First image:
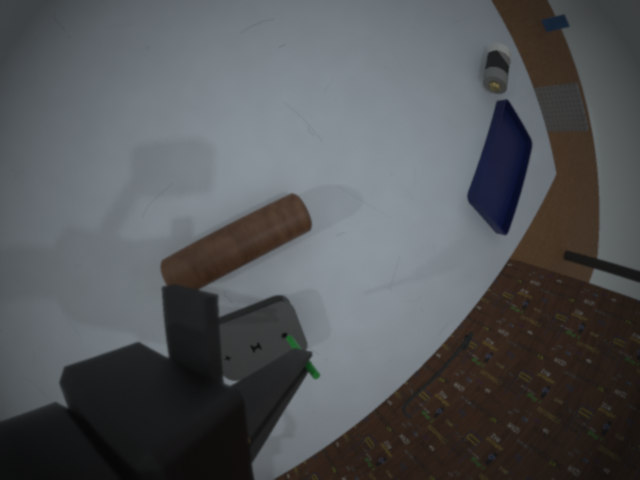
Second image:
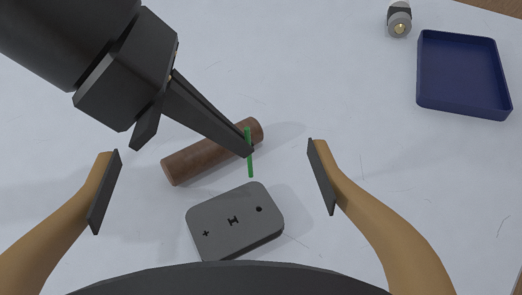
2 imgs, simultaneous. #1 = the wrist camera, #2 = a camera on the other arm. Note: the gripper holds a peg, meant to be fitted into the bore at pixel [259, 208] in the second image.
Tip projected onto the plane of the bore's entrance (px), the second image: [252, 194]
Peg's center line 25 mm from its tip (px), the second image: [249, 154]
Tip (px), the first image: [289, 338]
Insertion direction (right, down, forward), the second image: [0.02, 0.66, 0.75]
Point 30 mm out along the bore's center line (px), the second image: [257, 189]
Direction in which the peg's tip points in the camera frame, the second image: [0.04, 0.76, 0.65]
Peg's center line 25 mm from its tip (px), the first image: [300, 354]
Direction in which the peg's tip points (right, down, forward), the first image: [-0.37, -0.06, 0.93]
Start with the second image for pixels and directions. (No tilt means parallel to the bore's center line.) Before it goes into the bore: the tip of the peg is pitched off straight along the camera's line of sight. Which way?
Toward the lens
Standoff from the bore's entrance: 28 mm
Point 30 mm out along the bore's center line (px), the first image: [295, 356]
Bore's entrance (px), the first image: [284, 336]
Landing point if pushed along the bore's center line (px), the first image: [280, 319]
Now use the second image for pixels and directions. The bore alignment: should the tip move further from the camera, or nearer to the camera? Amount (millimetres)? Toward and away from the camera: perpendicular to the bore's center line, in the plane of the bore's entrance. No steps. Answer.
16 mm nearer
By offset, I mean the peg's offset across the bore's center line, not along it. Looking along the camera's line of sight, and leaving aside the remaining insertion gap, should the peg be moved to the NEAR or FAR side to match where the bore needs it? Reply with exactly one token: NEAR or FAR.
NEAR
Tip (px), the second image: [250, 176]
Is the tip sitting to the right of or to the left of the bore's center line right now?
Left
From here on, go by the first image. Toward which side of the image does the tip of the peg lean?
Left
